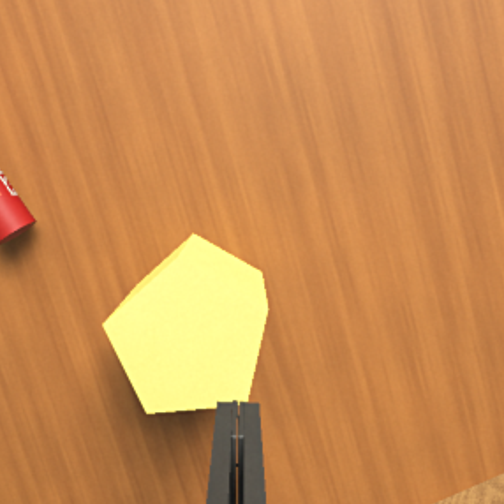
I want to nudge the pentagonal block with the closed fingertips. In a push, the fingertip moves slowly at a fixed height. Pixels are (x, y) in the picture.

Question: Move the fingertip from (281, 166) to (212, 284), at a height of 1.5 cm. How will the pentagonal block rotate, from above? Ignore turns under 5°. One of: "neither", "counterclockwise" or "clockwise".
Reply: neither
